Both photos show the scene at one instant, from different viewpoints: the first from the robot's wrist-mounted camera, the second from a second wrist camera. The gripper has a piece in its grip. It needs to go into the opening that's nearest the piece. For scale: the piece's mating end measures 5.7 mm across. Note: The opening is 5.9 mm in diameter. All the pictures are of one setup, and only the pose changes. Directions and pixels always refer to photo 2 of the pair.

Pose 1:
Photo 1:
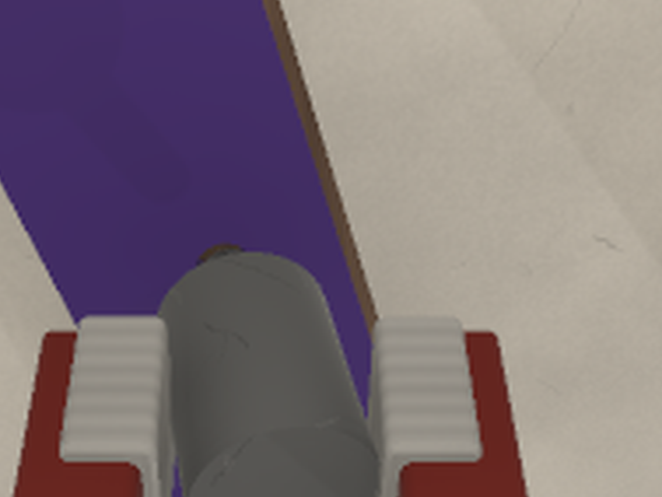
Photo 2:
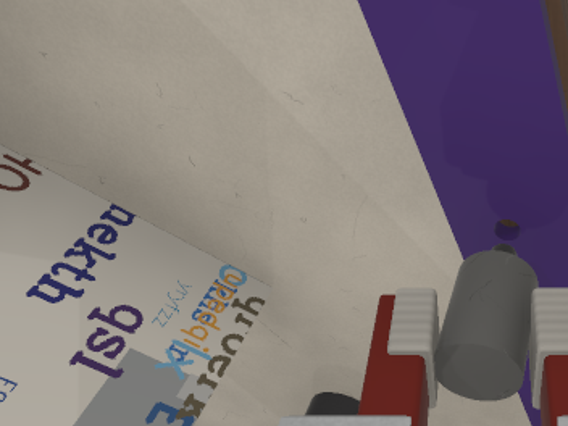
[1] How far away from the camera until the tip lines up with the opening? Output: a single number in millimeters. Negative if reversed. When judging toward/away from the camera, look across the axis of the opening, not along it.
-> -2.7

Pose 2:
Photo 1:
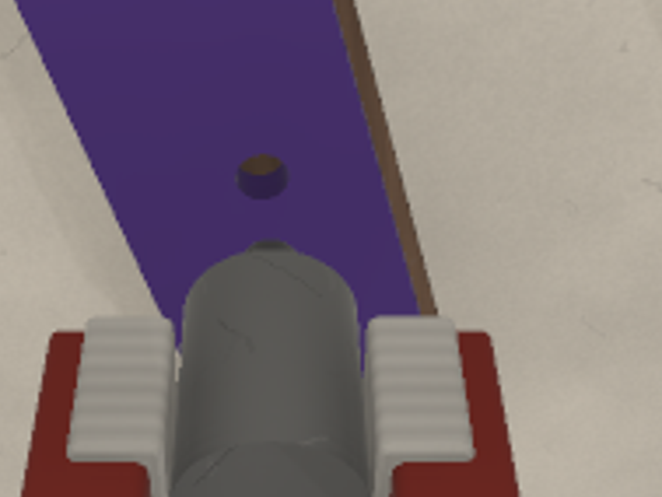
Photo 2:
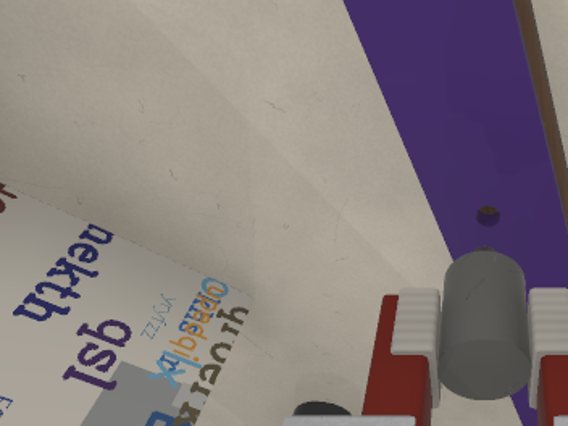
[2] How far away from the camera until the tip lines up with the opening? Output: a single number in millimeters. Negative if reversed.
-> 0.1

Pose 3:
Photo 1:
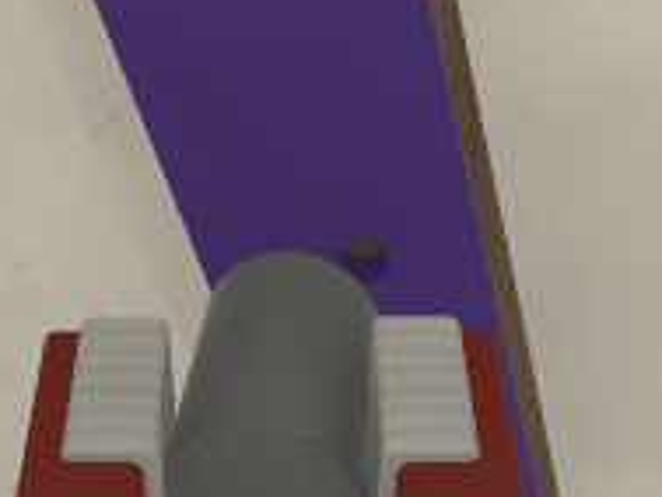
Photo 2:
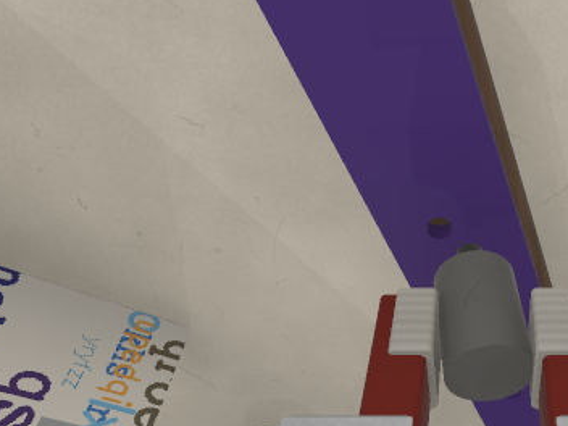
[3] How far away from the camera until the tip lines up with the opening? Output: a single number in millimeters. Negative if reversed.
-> -2.4
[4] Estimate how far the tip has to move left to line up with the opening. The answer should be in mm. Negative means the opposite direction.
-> 6.3
